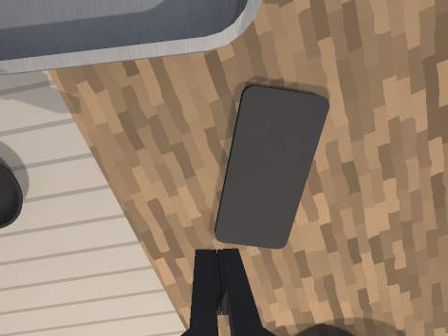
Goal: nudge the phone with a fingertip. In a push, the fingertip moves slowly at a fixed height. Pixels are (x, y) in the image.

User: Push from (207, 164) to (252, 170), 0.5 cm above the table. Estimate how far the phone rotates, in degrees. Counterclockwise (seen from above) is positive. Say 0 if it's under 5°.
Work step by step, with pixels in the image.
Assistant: In the image, it goes mostly right.
The center of mass is at (266, 174).
The push's line passes through the center of mass.
Pushing right, through the center of mass, slides it with almost no turn.
Answer: 0
